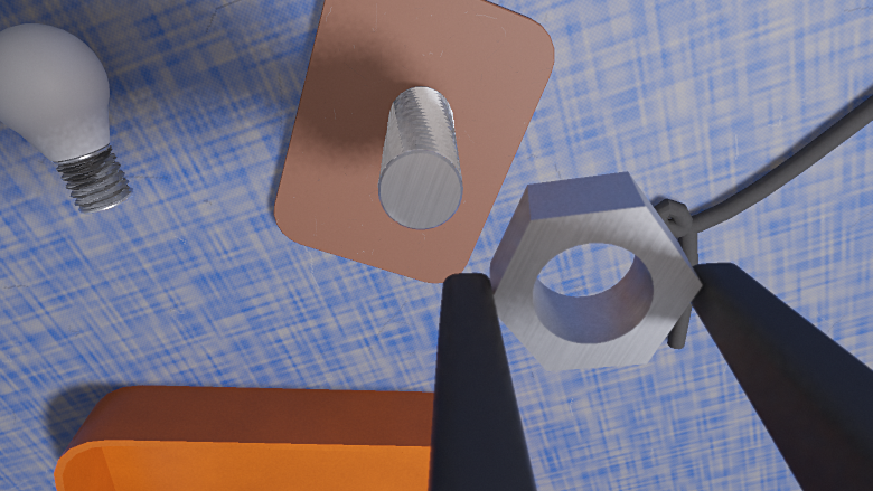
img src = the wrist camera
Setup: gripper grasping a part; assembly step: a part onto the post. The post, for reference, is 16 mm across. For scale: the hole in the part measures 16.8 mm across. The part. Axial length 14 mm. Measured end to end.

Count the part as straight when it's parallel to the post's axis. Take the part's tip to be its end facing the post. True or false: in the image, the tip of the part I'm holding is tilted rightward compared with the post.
True
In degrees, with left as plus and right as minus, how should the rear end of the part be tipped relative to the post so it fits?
-6°
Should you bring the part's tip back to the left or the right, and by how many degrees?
The left, 6°
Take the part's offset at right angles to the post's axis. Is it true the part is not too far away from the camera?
No
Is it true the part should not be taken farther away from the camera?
Yes
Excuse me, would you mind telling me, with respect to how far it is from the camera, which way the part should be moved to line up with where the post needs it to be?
Nearer the camera
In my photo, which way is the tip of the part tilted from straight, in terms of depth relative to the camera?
Away from the camera
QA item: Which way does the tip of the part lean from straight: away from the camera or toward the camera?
The tip leans 2° away from the camera.
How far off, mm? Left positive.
-24.0 mm
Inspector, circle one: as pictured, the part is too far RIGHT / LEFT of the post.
Right
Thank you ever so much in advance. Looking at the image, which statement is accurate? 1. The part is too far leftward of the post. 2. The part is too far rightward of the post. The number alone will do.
2
